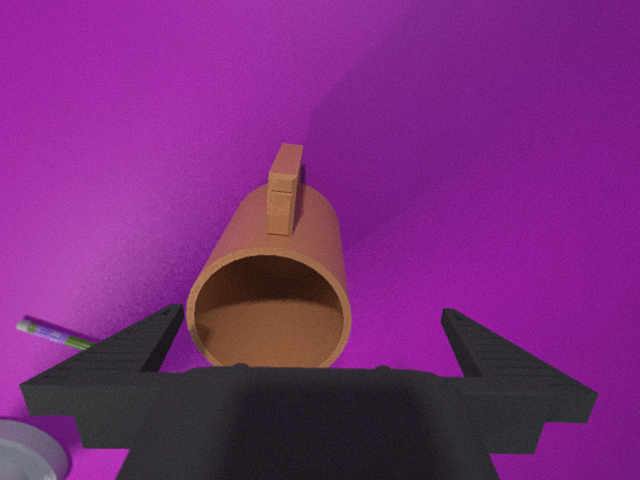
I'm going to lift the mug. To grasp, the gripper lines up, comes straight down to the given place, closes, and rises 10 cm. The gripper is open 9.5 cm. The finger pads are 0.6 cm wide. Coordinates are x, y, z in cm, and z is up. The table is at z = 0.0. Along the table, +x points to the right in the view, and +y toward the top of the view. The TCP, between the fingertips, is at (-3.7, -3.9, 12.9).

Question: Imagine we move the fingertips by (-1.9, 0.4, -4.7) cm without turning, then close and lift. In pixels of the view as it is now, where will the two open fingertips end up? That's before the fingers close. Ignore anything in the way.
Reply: (174, 247) and (375, 251)

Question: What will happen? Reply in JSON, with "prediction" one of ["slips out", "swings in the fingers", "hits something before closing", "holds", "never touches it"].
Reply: {"prediction": "holds"}

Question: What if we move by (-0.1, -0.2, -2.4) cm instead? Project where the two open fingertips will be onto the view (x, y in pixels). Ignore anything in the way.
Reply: (199, 283) and (422, 288)

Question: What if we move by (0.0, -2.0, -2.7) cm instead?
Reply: (208, 314) and (419, 318)

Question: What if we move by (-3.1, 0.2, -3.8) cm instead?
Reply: (139, 261) and (349, 265)

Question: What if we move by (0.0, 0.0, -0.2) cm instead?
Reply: (186, 307) and (440, 312)
